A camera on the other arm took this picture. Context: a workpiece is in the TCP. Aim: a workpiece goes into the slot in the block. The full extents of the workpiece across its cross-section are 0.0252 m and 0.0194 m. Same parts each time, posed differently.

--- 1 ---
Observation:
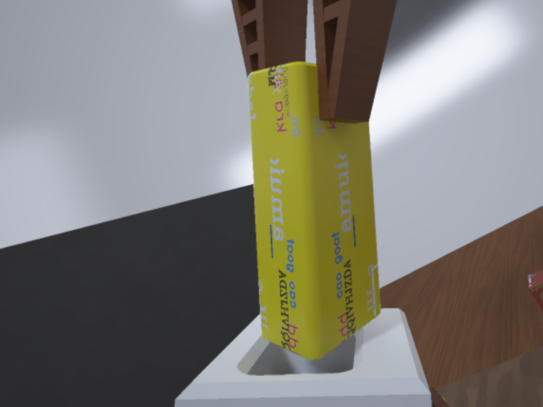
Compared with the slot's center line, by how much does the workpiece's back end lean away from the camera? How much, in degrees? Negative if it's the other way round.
-11
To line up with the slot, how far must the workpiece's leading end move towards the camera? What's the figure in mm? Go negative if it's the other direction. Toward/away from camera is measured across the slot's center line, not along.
1
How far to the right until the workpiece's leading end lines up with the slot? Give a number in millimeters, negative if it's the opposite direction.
-4
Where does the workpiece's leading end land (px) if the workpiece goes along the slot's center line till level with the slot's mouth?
x=323, y=341
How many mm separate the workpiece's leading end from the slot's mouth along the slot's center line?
4 mm

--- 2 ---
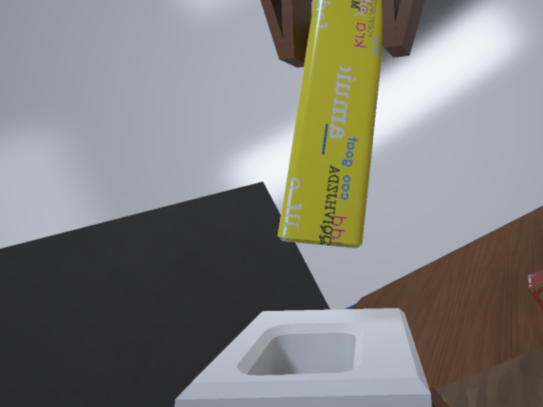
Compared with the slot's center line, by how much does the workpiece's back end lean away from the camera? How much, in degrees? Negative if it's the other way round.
-1
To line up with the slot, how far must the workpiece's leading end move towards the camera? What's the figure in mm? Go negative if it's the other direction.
0
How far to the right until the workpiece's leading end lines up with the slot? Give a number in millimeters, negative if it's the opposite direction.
-3
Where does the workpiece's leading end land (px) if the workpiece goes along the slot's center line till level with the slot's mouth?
x=318, y=343
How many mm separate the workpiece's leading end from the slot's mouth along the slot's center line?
24 mm

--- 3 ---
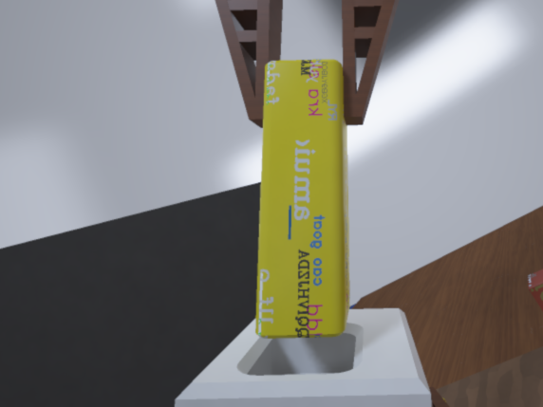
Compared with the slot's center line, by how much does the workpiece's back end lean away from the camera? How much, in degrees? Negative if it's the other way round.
0
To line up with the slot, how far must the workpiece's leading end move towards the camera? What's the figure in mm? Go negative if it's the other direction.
0
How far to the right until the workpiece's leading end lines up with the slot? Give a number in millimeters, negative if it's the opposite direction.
0
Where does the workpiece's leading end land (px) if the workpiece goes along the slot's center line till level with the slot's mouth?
x=307, y=344
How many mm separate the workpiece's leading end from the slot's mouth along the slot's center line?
5 mm

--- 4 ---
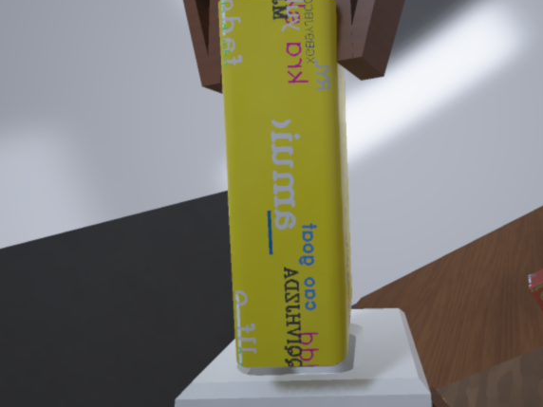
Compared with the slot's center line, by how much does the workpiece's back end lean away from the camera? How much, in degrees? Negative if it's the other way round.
-15
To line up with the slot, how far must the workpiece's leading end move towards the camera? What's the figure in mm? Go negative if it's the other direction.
-16
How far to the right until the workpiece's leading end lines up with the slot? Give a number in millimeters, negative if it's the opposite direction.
1
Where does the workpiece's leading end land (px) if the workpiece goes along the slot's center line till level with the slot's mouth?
x=301, y=374
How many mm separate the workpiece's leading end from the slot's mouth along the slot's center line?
9 mm

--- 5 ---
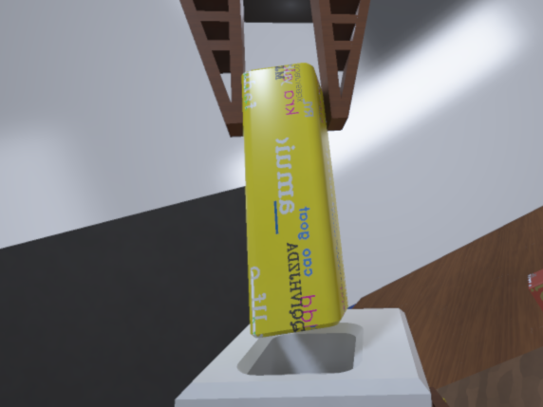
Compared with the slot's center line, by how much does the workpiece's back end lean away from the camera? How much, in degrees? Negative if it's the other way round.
8
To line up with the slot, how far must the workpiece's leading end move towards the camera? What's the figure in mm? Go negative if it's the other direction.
-2
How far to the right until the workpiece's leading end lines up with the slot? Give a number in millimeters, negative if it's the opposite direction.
1
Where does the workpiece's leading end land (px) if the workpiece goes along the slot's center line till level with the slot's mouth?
x=305, y=347
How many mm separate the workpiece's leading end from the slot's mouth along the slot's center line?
5 mm
